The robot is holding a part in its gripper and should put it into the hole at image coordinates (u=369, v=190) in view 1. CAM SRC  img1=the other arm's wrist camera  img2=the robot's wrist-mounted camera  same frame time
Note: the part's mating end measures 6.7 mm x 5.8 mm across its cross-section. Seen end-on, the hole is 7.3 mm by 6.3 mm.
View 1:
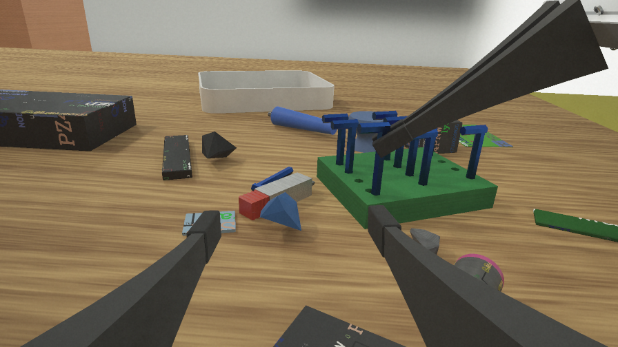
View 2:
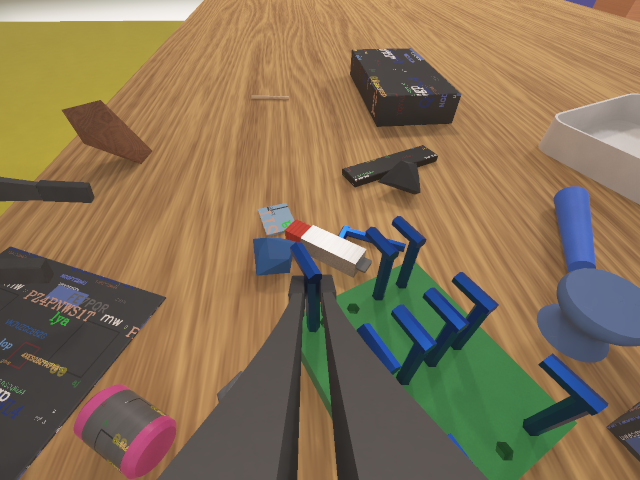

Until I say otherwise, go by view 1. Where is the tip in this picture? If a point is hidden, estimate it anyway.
(375, 193)
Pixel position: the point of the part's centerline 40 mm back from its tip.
(382, 135)
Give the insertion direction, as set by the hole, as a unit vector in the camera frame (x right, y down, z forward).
[-0.03, 0.92, 0.39]
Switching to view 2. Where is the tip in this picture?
(313, 327)
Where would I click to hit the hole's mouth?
(326, 322)
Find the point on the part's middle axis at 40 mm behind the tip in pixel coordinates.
(312, 281)
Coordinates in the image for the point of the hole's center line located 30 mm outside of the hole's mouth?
(327, 289)
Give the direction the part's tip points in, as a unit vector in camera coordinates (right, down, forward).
[-0.01, 0.68, 0.74]
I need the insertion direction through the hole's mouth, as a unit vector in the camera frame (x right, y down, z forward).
[-0.01, 0.68, 0.74]
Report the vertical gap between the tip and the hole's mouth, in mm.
1.4 mm
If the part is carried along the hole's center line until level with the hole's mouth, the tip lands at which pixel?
(313, 328)
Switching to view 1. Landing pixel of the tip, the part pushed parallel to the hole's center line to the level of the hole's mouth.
(375, 195)
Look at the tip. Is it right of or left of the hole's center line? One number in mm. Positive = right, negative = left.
3.9
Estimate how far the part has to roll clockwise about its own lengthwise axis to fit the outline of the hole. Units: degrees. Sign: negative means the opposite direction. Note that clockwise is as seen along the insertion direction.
-2.9
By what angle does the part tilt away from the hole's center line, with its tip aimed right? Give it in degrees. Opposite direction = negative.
0.0
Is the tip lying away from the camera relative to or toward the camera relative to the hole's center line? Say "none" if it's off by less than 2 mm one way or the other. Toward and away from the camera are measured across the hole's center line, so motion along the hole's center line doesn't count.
Toward
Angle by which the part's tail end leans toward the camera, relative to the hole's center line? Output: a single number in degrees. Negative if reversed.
0.0
